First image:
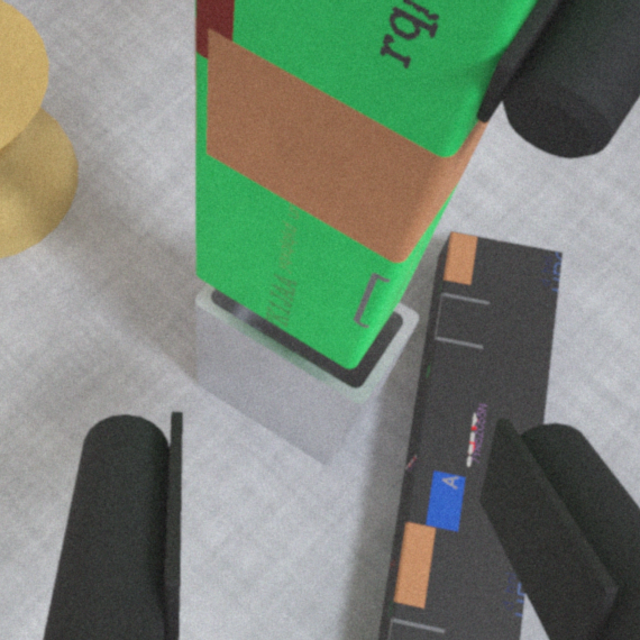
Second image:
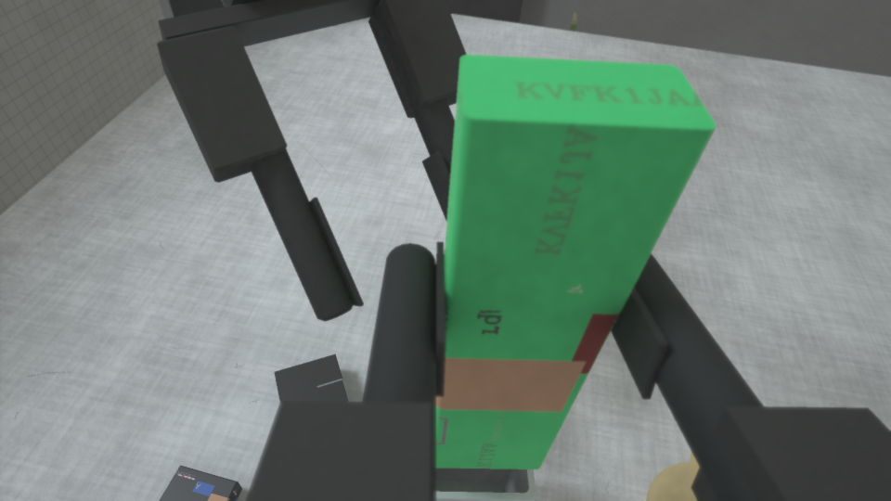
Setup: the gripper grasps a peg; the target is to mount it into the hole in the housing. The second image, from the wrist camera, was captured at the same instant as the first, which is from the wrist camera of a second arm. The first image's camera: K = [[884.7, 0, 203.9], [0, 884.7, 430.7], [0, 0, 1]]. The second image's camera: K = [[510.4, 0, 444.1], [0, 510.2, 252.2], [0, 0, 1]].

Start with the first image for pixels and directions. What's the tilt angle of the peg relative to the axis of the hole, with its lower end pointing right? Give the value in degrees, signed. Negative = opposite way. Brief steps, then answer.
Lower end at (297, 284)
50 mm back along its center line: (330, 144)
If it were straight, that would be at (327, 143)
The difference has a component of 3.2 px right
At about 6.18 px/mm, that's 3.2 / 6.18 = 0.5 mm
Its tail end leans asin(0.5 / 50) = 1° that way, so its lower end points left
Answer: -1
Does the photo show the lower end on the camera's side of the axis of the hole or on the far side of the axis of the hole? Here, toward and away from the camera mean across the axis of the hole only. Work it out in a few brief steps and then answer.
The first image: lower end at (297, 284), hole at (306, 308)
The second image: lower end at (484, 439), hole at (474, 463)
Let g be the gap along the axis, d the offset away from the first image's camera, and s the offset to the right in the first image
s ≈ -3.2 mm
In the first image it looks 4.5 mm out along the axis: 0.44 g + 0.9 d + 0.02 s = 4.5
In the second image it looks 8.9 mm out along the axis: 0.37 g - 0.73 d - 0.58 s = 8.9
Solving: g = 14.8 mm, d = -2.2 mm
Answer: Camera's side
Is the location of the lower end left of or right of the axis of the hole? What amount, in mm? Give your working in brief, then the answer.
Lower end at (297, 284), hole at (306, 308)
Gap along the axis ≈ 14.8 mm
Pushed straight in, it lands at (291, 314)
Its miss has a component of 14.0 px left
Scale that way ≈ 4.32 px/mm
Offset = 14.0 / 4.32 = 3.2 mm
Answer: Left, 3.2 mm
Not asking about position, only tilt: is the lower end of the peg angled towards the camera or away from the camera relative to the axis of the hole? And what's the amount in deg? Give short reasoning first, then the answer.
If it were straight, the peg would be seen about 27° from end-on
It's seen about 27° from end-on
Its tail end leans 27 - 27 = 0°
Answer: 0°
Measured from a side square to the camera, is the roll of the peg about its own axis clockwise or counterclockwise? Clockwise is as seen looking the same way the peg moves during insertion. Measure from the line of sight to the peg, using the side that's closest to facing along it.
Clockwise
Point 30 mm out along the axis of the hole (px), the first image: (322, 244)
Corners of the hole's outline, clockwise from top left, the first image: (258, 230), (406, 318), (358, 391), (207, 299)
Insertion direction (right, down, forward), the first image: [0.00, 0.30, 0.95]
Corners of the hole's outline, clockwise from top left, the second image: (423, 434), (523, 437), (529, 493), (421, 491)
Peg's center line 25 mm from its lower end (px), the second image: (492, 409)
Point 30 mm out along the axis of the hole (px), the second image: (483, 430)
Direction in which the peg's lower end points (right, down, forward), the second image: [-0.05, 0.68, 0.73]
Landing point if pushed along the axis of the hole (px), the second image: (480, 455)
